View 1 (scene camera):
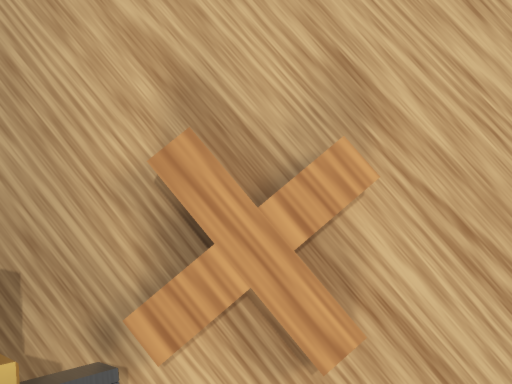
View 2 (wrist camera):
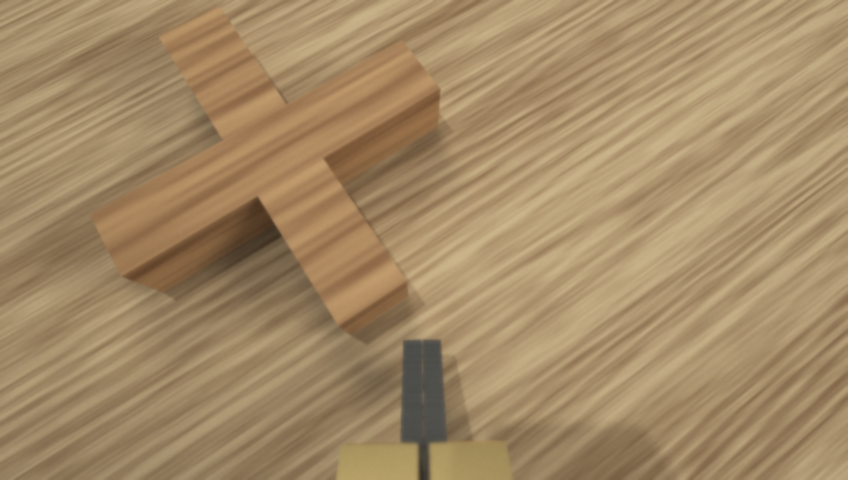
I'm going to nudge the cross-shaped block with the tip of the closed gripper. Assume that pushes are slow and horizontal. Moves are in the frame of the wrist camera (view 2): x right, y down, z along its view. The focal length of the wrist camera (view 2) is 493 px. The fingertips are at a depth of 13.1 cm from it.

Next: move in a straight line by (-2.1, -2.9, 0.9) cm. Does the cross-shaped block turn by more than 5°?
No

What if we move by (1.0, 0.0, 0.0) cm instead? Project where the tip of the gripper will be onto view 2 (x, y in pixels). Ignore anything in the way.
(459, 364)
